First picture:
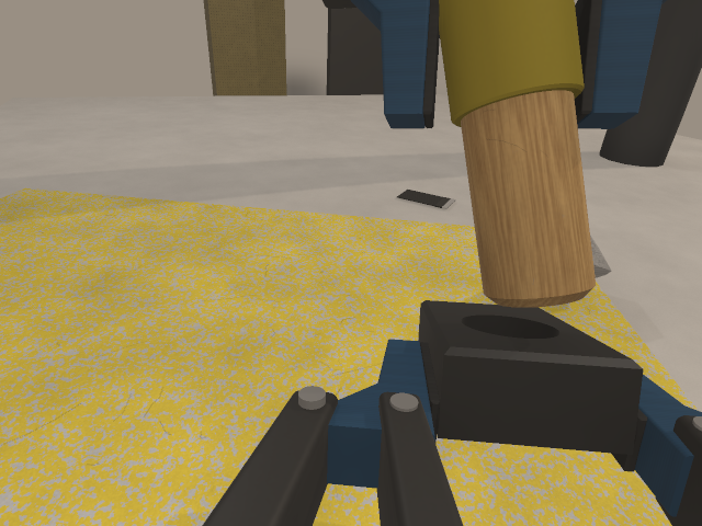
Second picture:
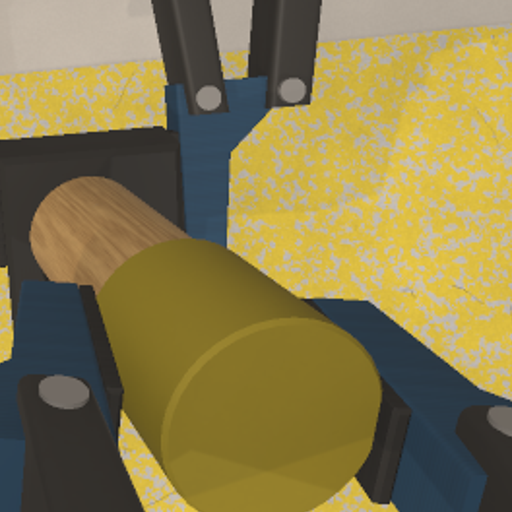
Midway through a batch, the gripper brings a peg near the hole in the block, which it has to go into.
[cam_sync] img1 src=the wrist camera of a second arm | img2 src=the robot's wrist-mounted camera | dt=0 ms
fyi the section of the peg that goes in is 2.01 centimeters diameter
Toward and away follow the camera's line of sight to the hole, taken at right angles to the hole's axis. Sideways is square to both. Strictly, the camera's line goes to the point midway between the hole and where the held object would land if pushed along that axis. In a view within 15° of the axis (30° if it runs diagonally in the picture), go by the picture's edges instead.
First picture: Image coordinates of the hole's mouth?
(508, 325)
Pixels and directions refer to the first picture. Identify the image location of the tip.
(538, 298)
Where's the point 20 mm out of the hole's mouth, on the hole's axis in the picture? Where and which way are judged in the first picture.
(516, 234)
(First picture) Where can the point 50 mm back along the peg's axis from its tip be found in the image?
(505, 37)
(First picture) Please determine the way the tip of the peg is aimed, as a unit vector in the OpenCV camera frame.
[0.15, 0.99, 0.06]
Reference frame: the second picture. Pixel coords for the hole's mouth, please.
(93, 258)
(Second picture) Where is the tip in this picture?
(83, 228)
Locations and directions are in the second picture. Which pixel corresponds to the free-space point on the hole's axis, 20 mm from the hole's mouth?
(110, 304)
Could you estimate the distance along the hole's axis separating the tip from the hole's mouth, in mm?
8 mm
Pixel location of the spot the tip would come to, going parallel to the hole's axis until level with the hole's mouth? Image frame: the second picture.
(77, 213)
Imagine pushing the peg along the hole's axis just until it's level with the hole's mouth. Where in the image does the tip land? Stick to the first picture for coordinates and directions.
(534, 337)
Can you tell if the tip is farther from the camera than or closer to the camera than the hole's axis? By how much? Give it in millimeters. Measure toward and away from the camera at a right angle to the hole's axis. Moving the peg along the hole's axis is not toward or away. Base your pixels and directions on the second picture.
closer, 9 mm
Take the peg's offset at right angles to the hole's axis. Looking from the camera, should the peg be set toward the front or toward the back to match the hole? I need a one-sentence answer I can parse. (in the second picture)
It should be set toward the back.
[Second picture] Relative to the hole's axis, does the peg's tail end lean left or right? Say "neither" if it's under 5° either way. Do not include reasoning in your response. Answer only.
right
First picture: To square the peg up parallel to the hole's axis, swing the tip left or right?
left
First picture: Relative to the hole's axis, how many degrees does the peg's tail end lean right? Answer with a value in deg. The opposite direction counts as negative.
-11
